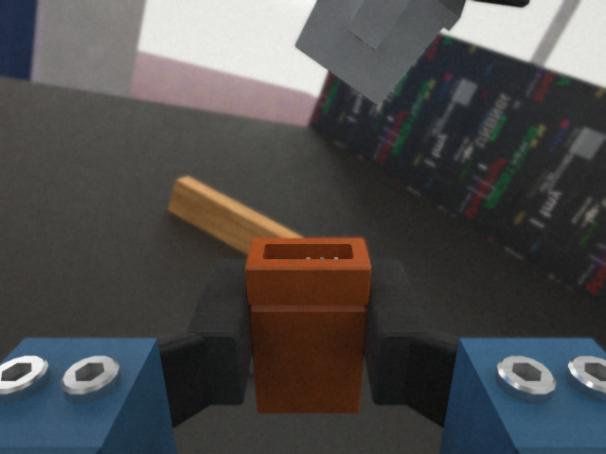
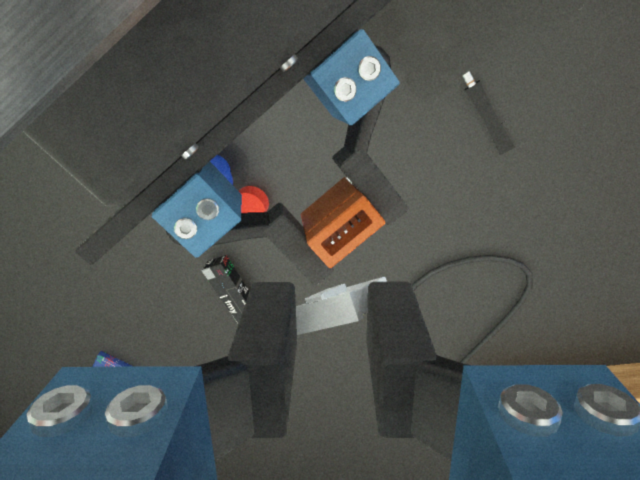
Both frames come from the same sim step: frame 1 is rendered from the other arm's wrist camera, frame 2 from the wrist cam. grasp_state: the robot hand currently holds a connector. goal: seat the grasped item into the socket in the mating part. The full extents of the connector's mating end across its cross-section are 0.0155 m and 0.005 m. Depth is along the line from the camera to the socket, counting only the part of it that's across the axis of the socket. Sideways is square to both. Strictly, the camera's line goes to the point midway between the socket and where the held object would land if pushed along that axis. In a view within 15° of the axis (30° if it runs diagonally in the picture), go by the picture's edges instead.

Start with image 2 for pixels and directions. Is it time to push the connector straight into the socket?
Not yet. Tilt the connector's tail end 31° to the right and 26° away from the viewer, pivoting on its leading end. Twist it 16° anticlockwise, as seen from its tail end. Move the connector 4 mm to the right and 5 mm toward the viewer. Then push it straight in.
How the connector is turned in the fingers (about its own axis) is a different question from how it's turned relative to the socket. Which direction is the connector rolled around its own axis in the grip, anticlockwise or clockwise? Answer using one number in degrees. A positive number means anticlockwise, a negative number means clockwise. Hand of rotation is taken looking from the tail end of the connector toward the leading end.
22
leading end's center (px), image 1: (341, 69)
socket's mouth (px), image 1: (308, 251)
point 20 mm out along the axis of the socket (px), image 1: (308, 141)
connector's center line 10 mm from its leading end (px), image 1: (377, 14)
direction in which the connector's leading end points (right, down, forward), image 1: [-0.42, 0.45, 0.78]
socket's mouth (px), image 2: (346, 233)
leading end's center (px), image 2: (360, 294)
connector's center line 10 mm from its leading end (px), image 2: (337, 306)
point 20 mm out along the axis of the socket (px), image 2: (359, 255)
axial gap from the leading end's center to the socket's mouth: 30 mm
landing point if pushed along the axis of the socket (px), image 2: (341, 253)
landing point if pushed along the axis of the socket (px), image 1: (335, 241)
